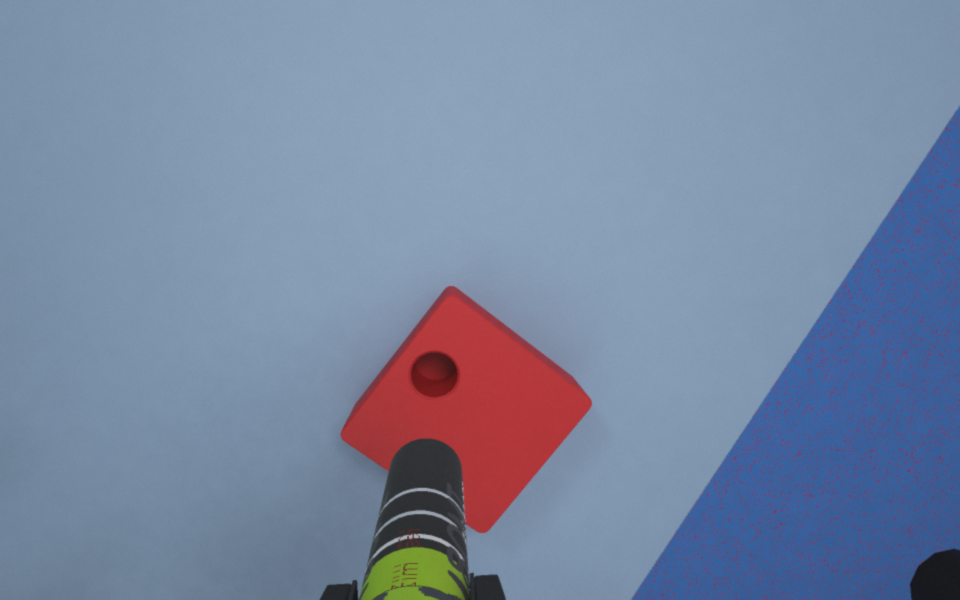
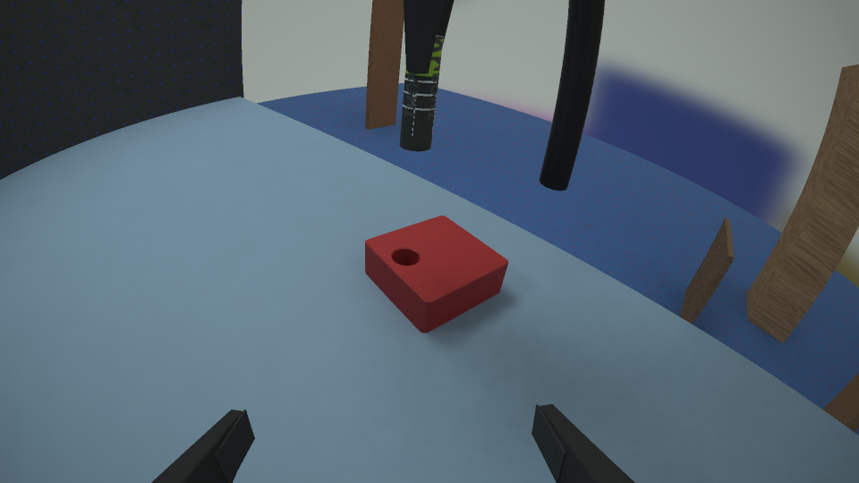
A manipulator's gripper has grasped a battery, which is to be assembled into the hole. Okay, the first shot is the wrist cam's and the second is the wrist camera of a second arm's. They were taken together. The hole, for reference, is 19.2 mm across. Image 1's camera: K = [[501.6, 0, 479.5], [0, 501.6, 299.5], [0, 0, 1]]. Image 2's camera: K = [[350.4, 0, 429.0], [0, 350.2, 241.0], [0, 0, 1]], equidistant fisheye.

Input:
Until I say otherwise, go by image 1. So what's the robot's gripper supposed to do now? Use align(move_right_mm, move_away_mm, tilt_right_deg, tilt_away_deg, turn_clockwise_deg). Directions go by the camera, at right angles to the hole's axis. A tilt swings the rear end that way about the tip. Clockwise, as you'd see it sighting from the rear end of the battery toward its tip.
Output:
align(0.0, -0.1, 0, 0, 0)
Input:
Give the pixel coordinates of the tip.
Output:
(425, 471)
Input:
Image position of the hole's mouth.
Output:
(434, 375)
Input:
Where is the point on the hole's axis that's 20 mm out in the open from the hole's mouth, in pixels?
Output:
(432, 392)
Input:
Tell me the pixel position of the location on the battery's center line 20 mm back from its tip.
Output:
(422, 518)
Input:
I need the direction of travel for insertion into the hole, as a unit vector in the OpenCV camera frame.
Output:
[-0.06, -0.15, 0.99]
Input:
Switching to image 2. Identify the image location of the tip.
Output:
(415, 146)
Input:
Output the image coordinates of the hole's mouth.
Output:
(405, 256)
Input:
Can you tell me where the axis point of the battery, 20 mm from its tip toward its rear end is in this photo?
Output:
(418, 113)
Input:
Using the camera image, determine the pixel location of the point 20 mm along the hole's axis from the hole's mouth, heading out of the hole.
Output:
(407, 231)
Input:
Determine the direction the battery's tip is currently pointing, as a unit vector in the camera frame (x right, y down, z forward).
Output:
[-0.10, 0.82, 0.56]
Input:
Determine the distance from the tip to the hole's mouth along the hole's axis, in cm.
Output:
7.9
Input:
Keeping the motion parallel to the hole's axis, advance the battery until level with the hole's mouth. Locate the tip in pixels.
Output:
(406, 256)
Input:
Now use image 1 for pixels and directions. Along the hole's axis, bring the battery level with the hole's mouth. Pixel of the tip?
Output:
(434, 375)
